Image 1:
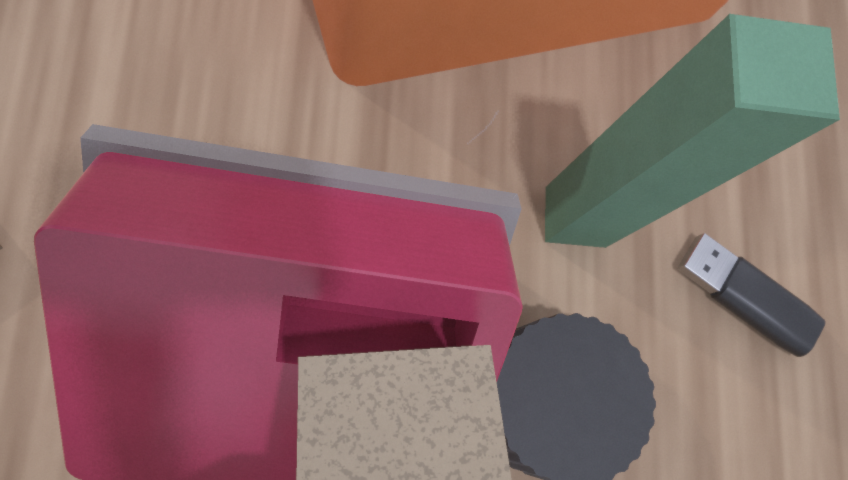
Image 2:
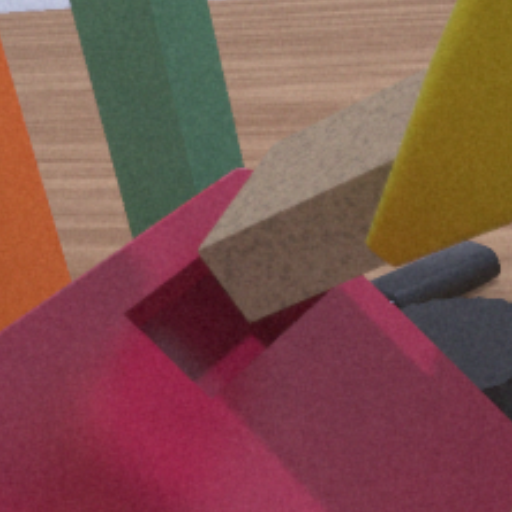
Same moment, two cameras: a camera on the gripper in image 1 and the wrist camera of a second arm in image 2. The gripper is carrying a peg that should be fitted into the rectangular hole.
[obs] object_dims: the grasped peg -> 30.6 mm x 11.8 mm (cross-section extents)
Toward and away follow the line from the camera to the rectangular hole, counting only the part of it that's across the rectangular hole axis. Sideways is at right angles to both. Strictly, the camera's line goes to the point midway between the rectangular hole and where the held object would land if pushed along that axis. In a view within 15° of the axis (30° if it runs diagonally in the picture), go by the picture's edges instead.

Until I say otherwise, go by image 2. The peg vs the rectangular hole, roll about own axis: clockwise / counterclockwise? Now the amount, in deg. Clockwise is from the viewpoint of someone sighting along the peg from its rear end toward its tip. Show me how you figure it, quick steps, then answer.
Across its tip, its midline runs from (237, 194) to (285, 263)
Matched to the rectangular hole, that would run from (240, 190) to (283, 266)
So it's rolled about 11° counterclockwise
Final answer: 11° counterclockwise
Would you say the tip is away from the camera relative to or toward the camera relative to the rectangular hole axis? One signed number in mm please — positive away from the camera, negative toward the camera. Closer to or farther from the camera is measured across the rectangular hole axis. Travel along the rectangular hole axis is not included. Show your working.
Image 2: tip at (262, 229), rectangular hole at (237, 298)
Image 1: tip at (395, 366), rectangular hole at (375, 342)
Let g be the gap along the axis, d the offset away from image 2's camera, and s the offset to the right in image 2
s ≈ -3.6 mm
In image 2 it looks 9.4 mm out along the axis: 0.74 g + 0.67 d + 0.01 s = 9.4
In image 1 it looks 3.5 mm across the axis (right is positive): 1.0 d + 0.01 s = 3.5
Solving: g = 9.5 mm, d = 3.5 mm
Final answer: 3.5
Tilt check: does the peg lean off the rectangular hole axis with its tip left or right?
Left
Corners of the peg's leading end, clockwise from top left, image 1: (298, 357), (490, 344), (483, 375), (306, 387)
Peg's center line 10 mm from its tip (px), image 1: (399, 425)
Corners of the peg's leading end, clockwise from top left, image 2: (273, 144), (317, 210), (249, 322), (196, 250)
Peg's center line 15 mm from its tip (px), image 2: (350, 188)
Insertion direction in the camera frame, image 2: [-0.57, 0.53, 0.62]
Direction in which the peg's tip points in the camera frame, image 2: [-0.83, 0.32, 0.46]
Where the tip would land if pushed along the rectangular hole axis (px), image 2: (228, 269)
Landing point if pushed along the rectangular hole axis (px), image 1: (396, 328)
